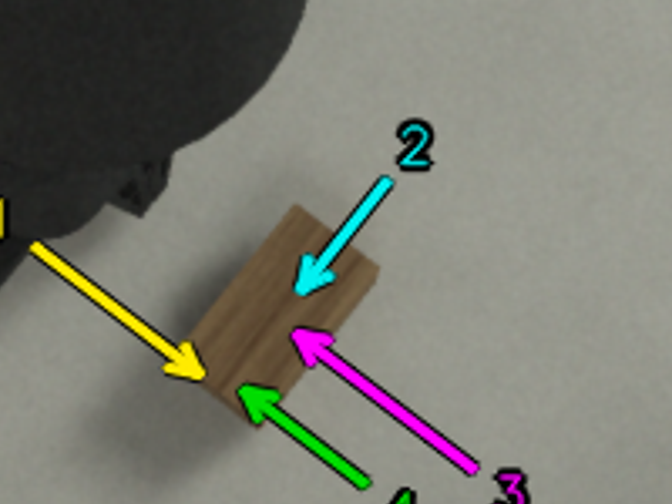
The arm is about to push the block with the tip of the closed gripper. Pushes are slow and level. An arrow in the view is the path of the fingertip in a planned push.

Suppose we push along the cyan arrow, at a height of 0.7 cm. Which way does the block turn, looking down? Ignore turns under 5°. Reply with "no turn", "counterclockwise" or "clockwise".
no turn
